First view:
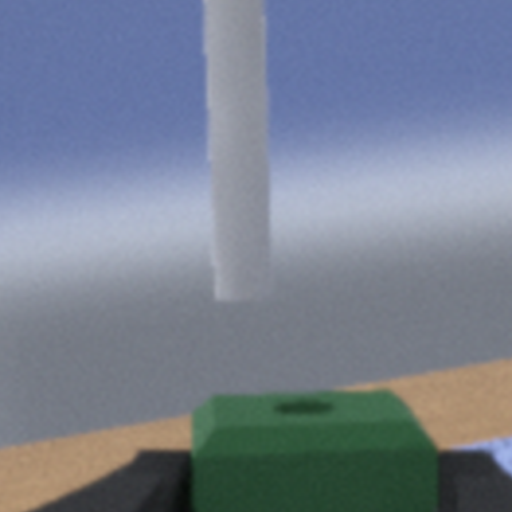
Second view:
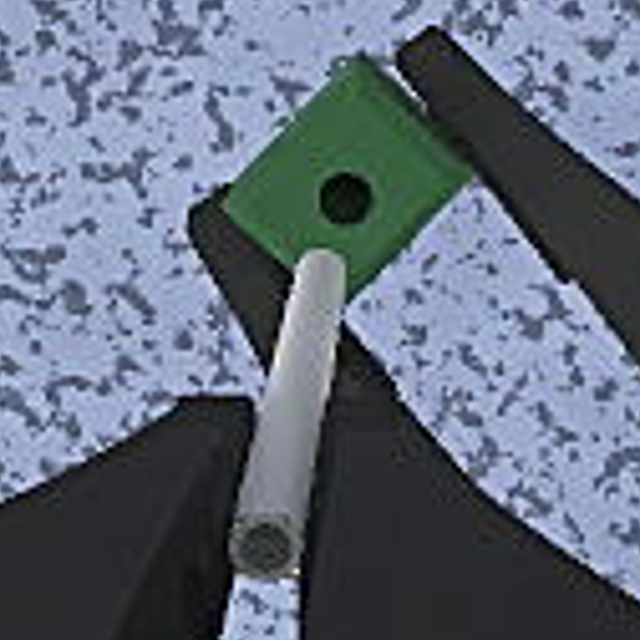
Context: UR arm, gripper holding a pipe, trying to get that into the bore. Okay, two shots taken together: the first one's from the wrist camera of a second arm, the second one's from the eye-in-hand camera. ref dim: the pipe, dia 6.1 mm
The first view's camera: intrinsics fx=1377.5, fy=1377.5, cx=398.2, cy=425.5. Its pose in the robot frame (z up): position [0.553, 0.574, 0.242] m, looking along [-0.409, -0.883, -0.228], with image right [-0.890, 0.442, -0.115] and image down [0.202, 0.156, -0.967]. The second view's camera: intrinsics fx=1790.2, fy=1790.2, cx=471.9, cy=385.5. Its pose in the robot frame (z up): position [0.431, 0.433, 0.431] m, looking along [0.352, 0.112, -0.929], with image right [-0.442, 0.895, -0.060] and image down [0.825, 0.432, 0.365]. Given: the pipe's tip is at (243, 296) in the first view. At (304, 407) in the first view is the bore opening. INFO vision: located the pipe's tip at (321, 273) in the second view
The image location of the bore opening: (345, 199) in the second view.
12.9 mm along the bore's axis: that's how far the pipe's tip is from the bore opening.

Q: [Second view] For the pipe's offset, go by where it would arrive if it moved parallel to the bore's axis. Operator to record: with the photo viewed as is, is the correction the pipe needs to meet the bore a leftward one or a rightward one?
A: Rightward
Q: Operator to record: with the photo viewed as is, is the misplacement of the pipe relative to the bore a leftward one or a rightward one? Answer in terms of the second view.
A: Leftward
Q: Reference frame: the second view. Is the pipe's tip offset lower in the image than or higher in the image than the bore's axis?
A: lower
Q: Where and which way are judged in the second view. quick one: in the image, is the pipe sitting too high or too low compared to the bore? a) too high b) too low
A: b
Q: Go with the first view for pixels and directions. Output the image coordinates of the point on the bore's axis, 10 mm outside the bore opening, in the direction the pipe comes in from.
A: (302, 318)
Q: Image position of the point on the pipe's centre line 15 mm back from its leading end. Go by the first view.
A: (239, 153)
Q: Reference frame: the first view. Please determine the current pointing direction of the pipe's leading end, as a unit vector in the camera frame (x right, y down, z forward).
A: [0.01, 0.97, 0.24]
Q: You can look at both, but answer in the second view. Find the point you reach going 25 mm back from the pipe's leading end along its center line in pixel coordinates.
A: (310, 330)
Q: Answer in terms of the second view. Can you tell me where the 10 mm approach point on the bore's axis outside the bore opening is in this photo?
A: (342, 216)
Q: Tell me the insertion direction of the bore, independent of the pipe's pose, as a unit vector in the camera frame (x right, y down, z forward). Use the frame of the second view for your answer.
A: [-0.03, -0.31, 0.95]
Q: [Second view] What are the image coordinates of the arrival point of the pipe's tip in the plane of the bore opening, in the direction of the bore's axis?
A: (326, 248)
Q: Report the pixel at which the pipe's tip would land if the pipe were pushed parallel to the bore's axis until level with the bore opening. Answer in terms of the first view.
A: (247, 415)
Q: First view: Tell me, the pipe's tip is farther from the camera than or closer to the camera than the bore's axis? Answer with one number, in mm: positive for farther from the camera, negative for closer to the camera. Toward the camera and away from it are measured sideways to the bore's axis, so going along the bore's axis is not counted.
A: -2.9
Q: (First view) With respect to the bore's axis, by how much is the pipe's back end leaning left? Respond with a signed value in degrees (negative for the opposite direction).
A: 0
